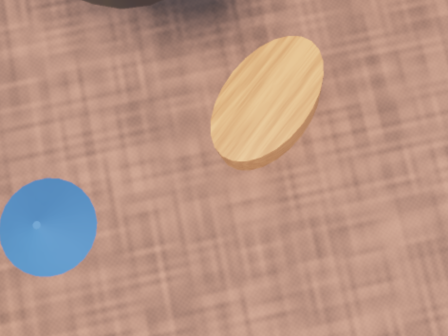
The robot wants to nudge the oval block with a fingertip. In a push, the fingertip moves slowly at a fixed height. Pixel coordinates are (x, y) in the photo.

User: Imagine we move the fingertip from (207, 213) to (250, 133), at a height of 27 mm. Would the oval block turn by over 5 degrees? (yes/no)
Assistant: no
